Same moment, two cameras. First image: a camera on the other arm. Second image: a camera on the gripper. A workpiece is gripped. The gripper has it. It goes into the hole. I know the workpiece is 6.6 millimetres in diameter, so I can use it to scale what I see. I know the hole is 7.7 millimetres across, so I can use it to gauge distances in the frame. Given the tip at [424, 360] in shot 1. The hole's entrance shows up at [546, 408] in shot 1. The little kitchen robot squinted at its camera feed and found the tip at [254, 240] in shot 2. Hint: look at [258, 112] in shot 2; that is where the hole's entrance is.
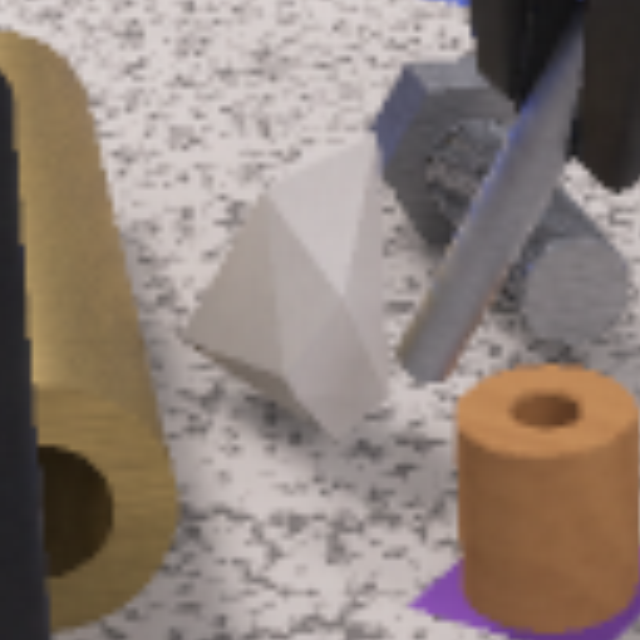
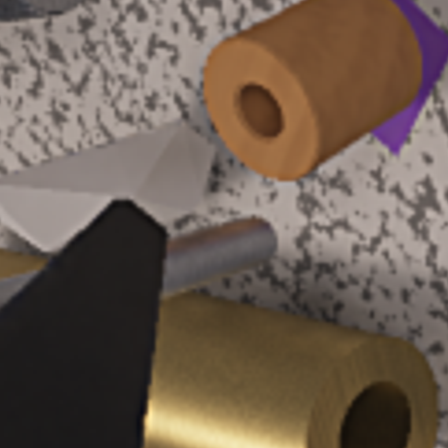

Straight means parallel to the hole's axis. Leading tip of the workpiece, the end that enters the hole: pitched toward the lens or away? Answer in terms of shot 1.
Away
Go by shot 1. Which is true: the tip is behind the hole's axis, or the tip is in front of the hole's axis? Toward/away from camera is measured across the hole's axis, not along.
in front
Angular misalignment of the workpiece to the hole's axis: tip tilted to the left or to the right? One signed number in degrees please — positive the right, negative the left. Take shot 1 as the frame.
-23
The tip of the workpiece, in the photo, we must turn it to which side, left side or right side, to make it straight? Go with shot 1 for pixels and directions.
right
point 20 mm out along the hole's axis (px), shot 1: [543, 244]
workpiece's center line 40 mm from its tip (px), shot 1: [573, 86]
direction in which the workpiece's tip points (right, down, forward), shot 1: [-0.35, 0.62, 0.70]
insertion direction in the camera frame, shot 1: [0.05, 0.85, 0.53]
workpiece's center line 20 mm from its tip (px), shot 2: [175, 264]
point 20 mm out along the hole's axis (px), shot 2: [147, 177]
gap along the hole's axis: 9 mm
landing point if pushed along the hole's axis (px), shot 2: [301, 208]
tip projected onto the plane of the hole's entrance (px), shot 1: [427, 436]
